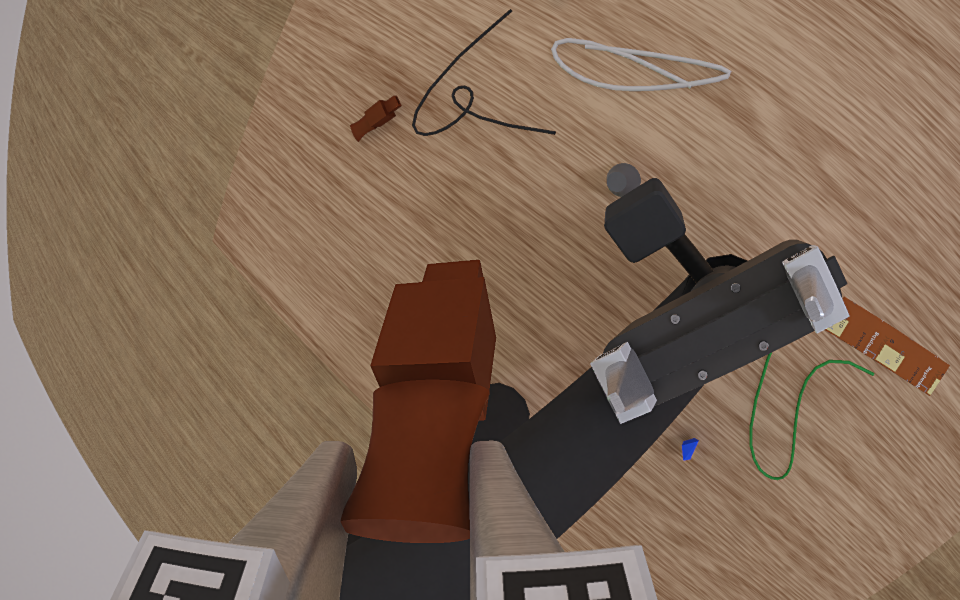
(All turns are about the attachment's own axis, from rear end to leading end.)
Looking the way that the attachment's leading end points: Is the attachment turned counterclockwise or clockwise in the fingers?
counterclockwise
